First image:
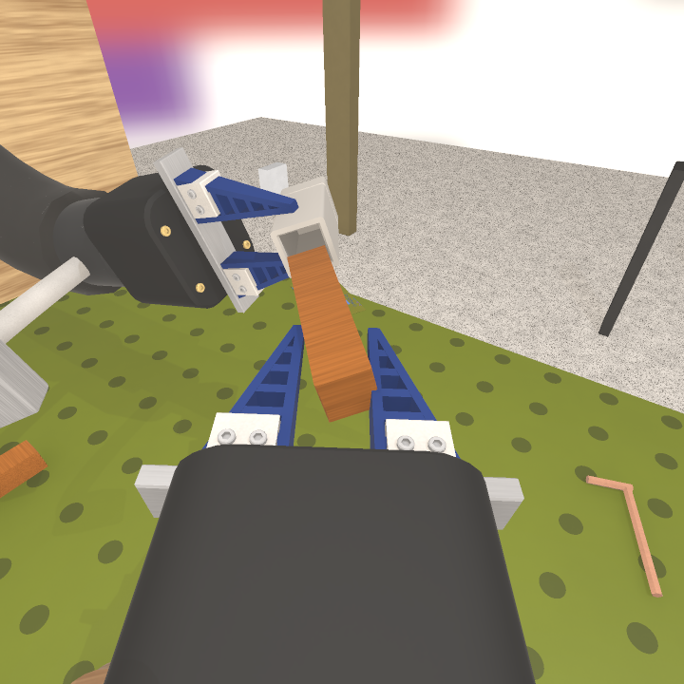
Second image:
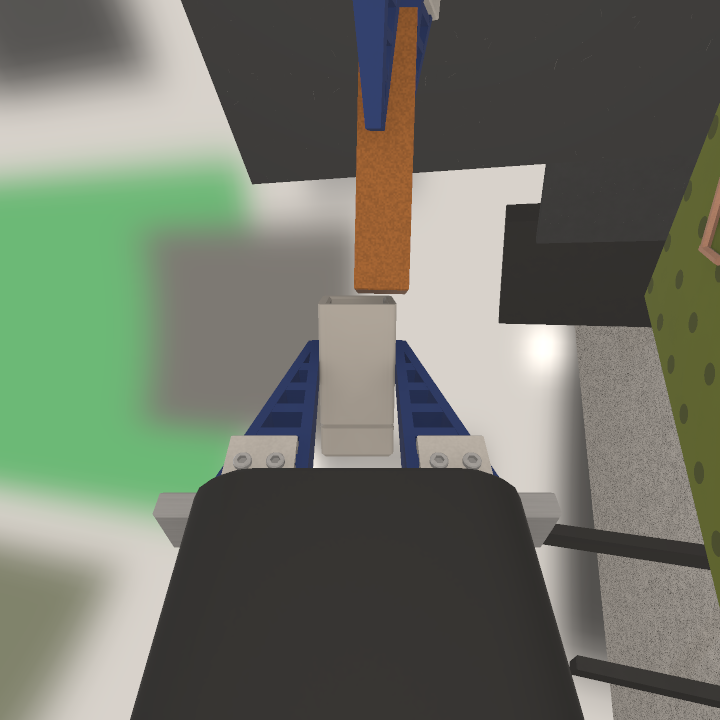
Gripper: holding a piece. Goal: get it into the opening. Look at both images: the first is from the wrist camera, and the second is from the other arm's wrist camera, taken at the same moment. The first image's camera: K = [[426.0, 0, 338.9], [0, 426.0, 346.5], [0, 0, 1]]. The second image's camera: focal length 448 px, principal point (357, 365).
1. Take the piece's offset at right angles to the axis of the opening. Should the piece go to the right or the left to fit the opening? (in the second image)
It should go to the left.

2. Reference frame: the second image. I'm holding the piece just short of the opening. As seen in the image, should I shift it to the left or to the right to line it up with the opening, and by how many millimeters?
To the left, 8 mm

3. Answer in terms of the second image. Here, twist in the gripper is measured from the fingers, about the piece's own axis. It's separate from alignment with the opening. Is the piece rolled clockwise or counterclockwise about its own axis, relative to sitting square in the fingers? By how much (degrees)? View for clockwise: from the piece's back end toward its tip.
16° counterclockwise

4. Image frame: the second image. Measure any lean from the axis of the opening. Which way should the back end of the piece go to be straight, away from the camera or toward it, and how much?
Toward the camera, 10 degrees.

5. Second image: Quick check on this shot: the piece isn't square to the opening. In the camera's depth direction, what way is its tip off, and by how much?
Toward the camera, 10°

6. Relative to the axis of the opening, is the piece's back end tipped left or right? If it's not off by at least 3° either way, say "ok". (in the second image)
ok

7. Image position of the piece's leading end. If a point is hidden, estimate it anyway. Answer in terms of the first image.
(311, 267)

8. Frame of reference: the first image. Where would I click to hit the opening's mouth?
(305, 249)

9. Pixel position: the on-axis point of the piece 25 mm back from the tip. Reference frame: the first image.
(319, 296)

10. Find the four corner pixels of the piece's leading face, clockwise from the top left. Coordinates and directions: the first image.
(288, 257), (323, 245), (333, 277), (299, 288)

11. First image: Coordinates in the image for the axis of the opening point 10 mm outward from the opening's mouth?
(304, 260)

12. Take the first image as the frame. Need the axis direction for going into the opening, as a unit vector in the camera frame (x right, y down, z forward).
[-0.01, -0.64, 0.77]

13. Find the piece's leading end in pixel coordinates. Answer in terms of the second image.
(381, 292)

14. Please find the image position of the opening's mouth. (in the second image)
(357, 299)

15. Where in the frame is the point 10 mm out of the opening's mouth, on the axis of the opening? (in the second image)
(357, 268)

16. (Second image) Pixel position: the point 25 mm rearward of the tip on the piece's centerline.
(383, 213)

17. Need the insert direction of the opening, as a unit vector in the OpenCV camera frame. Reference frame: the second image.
[0.00, 0.97, 0.26]

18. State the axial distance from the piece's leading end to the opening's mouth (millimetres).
3

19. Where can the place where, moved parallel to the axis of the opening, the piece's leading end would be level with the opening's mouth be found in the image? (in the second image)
(381, 299)

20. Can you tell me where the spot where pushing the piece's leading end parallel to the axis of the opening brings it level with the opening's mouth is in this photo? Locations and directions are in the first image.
(311, 264)
